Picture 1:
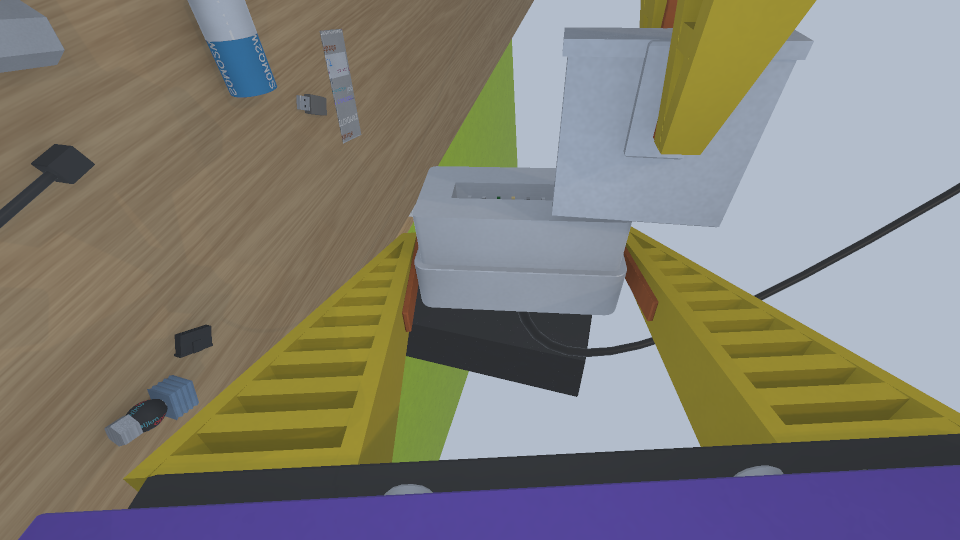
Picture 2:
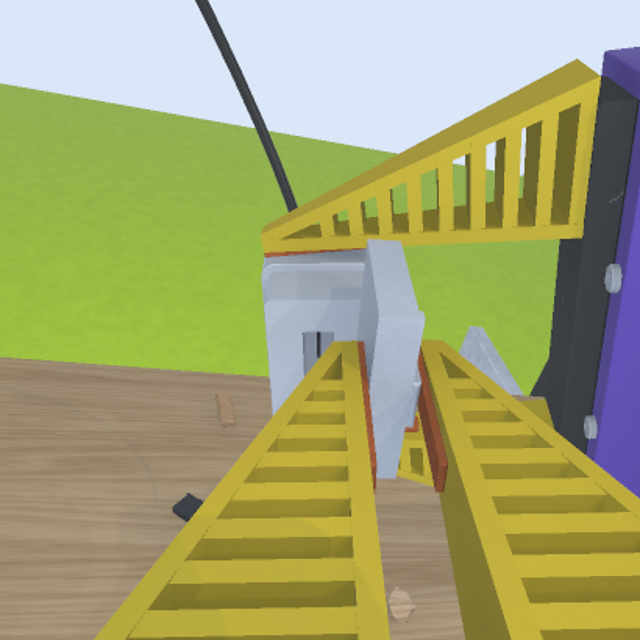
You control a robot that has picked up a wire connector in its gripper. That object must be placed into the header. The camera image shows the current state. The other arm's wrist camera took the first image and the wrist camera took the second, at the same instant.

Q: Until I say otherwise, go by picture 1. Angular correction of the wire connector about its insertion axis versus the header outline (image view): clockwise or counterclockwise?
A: counterclockwise
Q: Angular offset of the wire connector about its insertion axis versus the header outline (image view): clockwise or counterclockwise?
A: clockwise
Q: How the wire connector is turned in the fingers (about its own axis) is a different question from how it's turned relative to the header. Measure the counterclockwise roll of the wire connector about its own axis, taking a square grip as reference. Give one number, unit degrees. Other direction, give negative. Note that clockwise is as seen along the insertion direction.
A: -4
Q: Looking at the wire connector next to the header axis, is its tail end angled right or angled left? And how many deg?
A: 0°
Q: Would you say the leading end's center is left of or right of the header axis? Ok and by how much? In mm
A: 20.4 mm right
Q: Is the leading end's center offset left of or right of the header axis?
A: Right
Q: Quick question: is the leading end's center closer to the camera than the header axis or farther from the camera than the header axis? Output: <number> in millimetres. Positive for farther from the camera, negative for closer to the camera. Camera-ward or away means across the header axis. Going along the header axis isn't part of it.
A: -7.2
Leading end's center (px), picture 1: (631, 213)
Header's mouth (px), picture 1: (520, 191)
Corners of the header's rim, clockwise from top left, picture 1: (455, 182), (588, 185), (592, 201), (451, 198)
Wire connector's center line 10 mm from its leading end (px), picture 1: (645, 160)
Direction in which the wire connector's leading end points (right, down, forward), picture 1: [0.03, 0.74, 0.68]
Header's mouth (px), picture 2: (319, 391)
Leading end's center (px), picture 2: (374, 312)
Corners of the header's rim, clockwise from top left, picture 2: (302, 332), (333, 331), (334, 443), (306, 443)
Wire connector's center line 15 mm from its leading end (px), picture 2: (381, 358)
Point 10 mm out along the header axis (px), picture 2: (319, 422)
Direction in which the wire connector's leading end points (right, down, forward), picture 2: [-0.02, -0.61, 0.79]
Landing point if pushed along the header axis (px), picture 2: (373, 305)
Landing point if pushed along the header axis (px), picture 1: (627, 224)
